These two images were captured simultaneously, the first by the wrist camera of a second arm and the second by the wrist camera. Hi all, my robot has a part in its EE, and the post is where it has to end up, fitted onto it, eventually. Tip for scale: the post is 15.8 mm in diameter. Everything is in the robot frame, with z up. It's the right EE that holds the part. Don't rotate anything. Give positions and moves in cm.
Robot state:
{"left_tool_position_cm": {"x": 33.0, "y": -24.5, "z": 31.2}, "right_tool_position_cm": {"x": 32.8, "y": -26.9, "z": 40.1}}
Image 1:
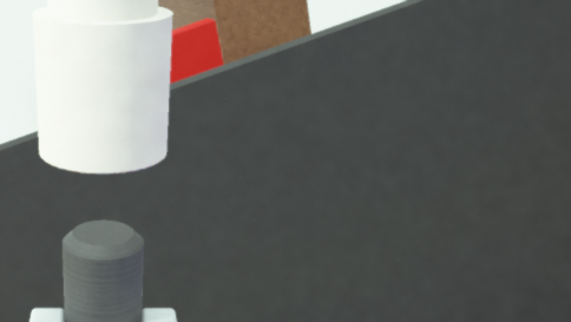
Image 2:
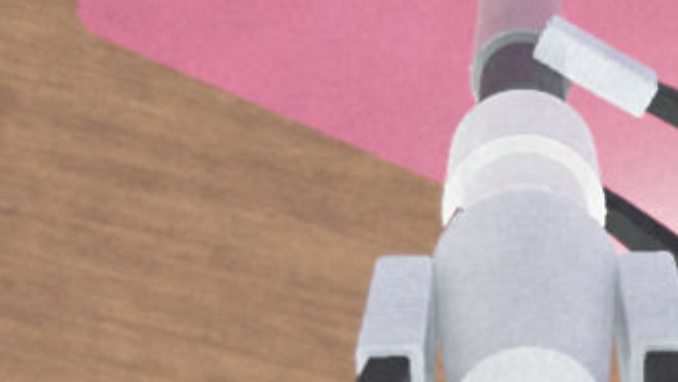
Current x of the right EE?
32.8 cm
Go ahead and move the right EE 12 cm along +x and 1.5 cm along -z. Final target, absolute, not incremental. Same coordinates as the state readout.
{"x": 44.8, "y": -26.9, "z": 38.6}
